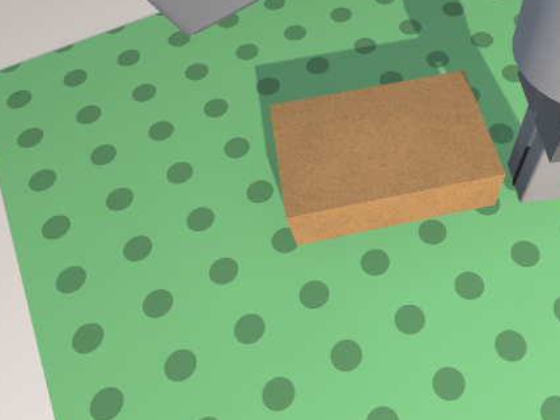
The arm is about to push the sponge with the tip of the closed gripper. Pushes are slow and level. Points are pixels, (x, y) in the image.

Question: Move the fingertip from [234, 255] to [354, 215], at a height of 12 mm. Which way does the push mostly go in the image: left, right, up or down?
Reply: right

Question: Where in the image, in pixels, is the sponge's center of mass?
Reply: [382, 155]

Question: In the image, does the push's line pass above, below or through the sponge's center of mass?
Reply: Below it

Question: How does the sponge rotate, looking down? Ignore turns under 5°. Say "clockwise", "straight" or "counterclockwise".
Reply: counterclockwise
